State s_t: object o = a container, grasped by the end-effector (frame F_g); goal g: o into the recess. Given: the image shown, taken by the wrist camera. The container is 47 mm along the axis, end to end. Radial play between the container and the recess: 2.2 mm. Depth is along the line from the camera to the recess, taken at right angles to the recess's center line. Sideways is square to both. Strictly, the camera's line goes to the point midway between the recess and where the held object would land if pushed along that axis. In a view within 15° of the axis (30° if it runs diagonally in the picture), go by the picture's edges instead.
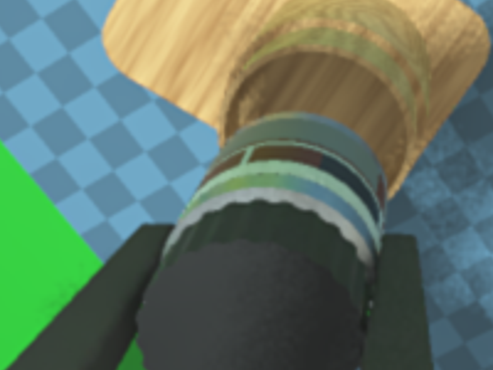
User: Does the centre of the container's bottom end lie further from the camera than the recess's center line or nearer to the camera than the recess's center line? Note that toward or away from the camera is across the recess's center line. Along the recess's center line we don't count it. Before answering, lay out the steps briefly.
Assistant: Leading end at [300, 190], recess at [316, 138]
Gap along the axis ≈ 19.0 mm
Pushed straight in, it lands at [315, 150]
Its miss has a component of 11.4 px further from the camera
Scale that way ≈ 4.56 px/mm
Offset = 11.4 / 4.56 = 2.5 mm
Answer: further
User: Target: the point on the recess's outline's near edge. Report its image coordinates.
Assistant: [347, 58]
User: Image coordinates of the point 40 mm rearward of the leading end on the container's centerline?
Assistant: [260, 311]
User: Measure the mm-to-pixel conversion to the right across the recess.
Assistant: 5.0
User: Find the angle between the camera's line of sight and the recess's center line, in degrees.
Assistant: 23 degrees
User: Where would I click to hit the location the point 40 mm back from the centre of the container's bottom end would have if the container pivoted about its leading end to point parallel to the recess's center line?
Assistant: [253, 309]
